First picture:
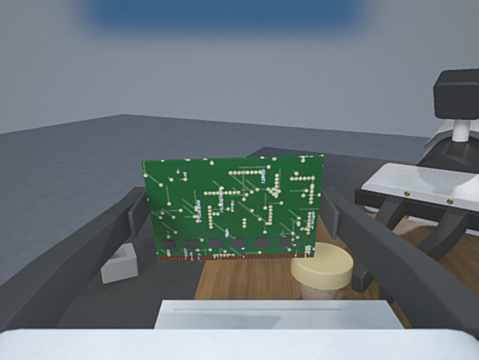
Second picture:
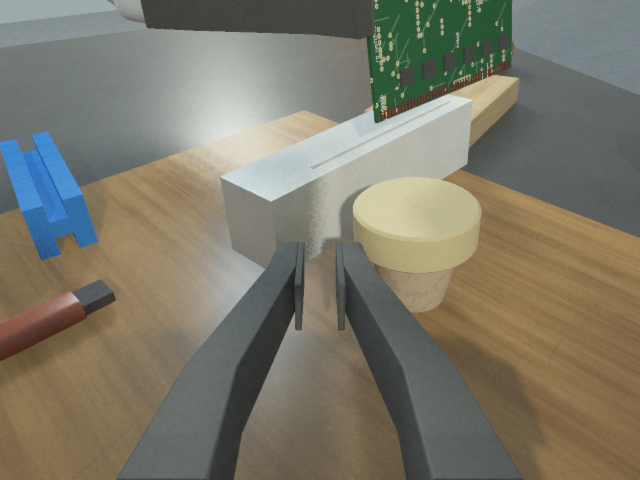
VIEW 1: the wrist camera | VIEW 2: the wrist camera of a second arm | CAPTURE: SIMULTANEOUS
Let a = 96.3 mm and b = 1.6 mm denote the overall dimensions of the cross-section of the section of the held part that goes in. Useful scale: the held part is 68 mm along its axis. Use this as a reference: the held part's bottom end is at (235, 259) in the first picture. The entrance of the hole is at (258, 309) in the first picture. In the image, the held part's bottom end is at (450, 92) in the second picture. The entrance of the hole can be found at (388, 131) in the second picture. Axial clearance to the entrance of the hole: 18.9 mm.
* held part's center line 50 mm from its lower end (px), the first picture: (233, 187)
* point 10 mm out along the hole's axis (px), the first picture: (258, 294)
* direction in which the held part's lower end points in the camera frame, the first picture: [0.03, 0.89, 0.46]
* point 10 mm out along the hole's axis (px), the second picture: (388, 110)
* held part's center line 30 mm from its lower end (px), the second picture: (448, 16)
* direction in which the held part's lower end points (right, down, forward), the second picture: [0.14, 0.89, 0.44]
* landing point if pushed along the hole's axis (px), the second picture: (447, 134)
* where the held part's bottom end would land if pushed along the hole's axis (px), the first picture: (235, 284)
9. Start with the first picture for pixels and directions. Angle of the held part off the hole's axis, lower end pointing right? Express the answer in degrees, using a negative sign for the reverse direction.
1
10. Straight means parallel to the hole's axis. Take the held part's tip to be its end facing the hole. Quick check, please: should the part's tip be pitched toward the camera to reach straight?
Yes
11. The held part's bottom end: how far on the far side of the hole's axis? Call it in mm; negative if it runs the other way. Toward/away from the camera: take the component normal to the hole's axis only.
22.5
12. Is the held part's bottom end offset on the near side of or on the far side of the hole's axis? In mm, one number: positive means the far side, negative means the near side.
22.5
